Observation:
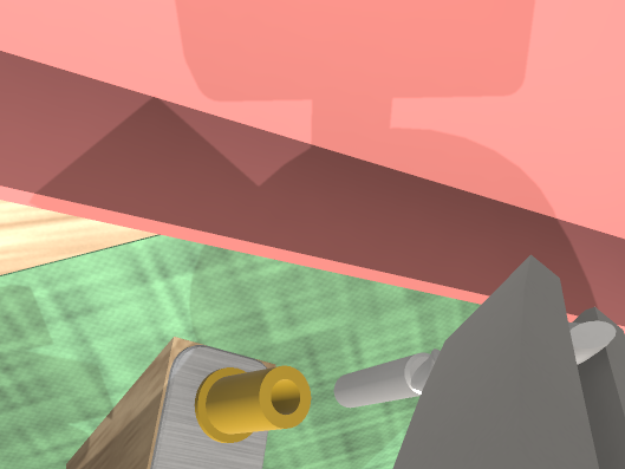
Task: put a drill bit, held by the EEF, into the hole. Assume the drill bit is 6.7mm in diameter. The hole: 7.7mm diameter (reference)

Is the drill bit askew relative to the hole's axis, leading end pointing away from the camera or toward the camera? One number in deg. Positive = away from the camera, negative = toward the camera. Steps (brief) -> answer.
If it were straight, the drill bit would be seen about 39° from end-on
It's seen about 19° from end-on
Its tail end leans 39 - 19 = 20° toward the camera, so its leading end points away from the camera
=> +20
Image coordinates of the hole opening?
(285, 396)
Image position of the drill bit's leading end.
(349, 390)
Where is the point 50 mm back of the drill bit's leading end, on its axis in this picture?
(456, 366)
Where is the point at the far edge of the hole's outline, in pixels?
(300, 394)
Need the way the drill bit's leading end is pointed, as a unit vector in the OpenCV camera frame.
[-0.38, 0.23, 0.89]
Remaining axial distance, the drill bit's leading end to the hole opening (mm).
22.2 mm
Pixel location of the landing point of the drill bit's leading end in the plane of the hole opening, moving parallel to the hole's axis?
(285, 399)
